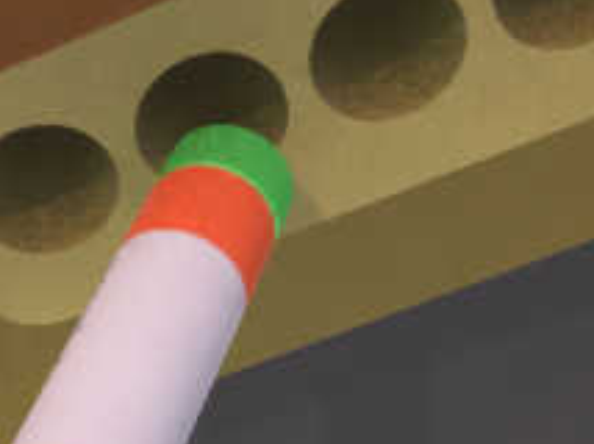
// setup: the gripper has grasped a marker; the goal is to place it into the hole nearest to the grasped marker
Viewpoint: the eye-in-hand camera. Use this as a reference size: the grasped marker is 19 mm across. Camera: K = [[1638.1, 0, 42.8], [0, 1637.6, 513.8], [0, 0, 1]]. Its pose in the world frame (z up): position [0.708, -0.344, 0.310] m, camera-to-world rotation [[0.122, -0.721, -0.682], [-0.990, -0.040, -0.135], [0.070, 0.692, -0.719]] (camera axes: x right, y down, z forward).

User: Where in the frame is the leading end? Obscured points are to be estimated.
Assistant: [231, 178]
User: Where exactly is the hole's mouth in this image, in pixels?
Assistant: [211, 122]
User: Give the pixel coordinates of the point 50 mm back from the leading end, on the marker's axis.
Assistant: [123, 397]
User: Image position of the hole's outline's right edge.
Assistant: [287, 99]
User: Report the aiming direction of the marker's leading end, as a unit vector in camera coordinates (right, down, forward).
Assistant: [0.35, -0.68, 0.64]
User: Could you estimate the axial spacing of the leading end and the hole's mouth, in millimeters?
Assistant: 6.7 mm
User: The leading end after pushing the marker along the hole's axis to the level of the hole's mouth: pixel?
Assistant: [224, 153]
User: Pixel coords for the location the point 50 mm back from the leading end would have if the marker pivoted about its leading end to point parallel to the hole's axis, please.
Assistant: [293, 398]
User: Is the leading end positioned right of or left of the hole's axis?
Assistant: right
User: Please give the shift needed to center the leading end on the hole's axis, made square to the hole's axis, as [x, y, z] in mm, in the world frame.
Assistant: [4.9, 3.0, 0.0]
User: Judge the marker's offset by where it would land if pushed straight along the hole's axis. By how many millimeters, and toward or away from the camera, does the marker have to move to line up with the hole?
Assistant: 5.7 mm toward the camera.
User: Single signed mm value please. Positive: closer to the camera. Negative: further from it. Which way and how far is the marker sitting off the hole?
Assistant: -5.7
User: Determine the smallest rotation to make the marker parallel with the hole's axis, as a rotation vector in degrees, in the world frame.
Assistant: [24, 6, 0]
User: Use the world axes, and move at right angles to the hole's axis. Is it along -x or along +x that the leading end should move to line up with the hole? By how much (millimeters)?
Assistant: +x, 4.9 mm
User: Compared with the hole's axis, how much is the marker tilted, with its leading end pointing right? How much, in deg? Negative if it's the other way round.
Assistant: 24
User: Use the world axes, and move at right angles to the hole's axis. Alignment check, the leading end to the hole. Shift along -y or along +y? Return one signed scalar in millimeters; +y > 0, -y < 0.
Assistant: 3.0
